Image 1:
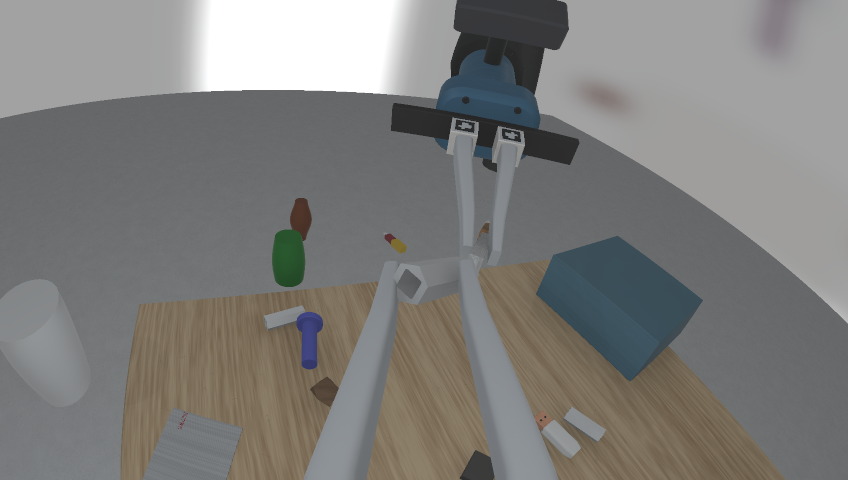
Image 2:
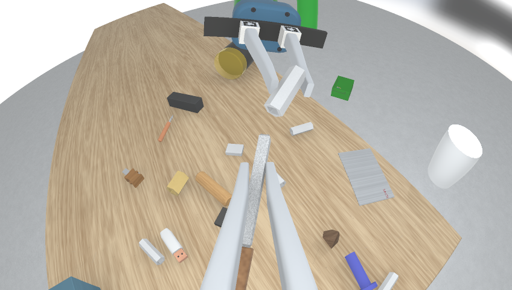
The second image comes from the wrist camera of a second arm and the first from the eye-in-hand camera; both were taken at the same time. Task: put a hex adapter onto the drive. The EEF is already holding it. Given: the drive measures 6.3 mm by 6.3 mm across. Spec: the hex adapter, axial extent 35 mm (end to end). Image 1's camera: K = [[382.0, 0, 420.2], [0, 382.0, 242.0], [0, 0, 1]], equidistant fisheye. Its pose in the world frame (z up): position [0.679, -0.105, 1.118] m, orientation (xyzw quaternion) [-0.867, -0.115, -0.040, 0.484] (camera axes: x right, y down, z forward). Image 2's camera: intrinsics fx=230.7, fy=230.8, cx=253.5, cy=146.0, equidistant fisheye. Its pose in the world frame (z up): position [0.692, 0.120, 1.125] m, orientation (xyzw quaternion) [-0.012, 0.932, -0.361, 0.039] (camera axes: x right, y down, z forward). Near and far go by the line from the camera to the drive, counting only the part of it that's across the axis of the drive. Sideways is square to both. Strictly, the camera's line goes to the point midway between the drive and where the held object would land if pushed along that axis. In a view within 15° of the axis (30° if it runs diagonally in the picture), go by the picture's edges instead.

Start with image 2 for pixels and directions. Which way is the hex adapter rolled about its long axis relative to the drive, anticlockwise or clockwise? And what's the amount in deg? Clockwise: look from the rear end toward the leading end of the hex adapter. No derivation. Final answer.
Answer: clockwise, 12°
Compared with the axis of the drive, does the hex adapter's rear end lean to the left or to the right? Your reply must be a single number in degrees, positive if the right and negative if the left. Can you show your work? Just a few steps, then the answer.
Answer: Leading end at (273, 110)
30 mm back along its center line: (294, 76)
If it were straight, that would be at (279, 74)
The difference has a component of 15.7 px to the right
At about 1.5 px/mm, that's 15.7 / 1.5 = 10.5 mm
Its rear end leans asin(10.5 / 30) = 20° that way, so its leading end points to the left
Final answer: 20
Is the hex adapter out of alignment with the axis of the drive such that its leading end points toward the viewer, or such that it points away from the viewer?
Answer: away
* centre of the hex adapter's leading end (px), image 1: (463, 272)
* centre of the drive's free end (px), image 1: (473, 263)
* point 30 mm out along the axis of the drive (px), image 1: (463, 284)
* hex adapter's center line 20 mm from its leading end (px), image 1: (435, 278)
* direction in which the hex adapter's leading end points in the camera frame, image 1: [0.56, -0.03, 0.83]
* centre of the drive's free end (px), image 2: (265, 135)
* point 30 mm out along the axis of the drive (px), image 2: (272, 93)
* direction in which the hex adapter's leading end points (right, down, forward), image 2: [-0.52, 0.81, -0.27]
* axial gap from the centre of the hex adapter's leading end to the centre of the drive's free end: 17.1 mm
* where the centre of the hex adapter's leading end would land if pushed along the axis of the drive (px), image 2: (268, 135)
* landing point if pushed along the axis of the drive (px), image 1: (469, 262)
